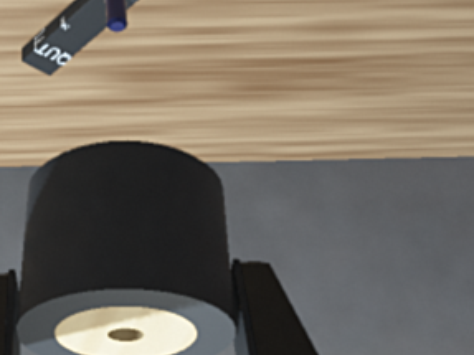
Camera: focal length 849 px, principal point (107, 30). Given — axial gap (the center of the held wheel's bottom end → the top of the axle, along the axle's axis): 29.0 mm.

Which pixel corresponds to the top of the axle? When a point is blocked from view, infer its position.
(117, 27)

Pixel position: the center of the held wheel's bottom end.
(125, 190)

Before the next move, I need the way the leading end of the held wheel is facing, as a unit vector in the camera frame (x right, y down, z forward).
[0.01, -0.76, 0.65]

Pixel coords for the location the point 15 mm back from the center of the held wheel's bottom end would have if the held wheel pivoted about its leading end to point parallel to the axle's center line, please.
(132, 281)

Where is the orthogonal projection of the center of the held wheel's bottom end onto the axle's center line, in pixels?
(128, 167)

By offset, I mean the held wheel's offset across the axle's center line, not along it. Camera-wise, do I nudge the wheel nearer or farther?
nearer

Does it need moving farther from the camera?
No.

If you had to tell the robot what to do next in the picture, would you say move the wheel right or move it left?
I'd say move it right.

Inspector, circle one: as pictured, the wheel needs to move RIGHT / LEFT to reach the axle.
Right

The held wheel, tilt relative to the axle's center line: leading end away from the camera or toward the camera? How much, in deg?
4° toward

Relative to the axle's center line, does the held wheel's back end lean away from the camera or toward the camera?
Away

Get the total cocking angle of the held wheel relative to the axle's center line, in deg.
6
